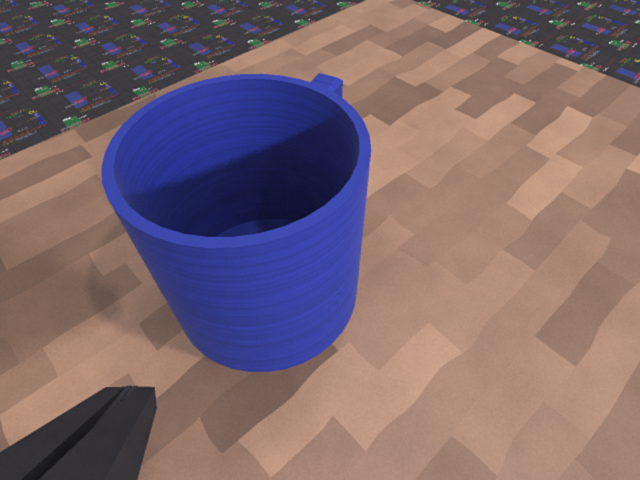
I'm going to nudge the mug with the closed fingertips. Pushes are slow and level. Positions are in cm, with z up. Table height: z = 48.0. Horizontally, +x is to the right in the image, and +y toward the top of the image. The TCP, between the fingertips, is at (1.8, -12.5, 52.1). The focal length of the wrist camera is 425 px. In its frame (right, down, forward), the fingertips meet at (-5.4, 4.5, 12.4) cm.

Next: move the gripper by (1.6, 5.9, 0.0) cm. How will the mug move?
It slides, and turns clockwise by about 10° (seen from above).

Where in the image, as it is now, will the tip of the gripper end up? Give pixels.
(219, 238)

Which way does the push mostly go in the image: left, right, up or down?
up

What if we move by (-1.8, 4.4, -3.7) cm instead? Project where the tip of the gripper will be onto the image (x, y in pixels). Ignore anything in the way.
(150, 320)

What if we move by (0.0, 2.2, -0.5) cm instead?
(157, 332)

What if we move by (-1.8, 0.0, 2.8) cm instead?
(17, 355)

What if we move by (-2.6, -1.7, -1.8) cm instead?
(55, 470)
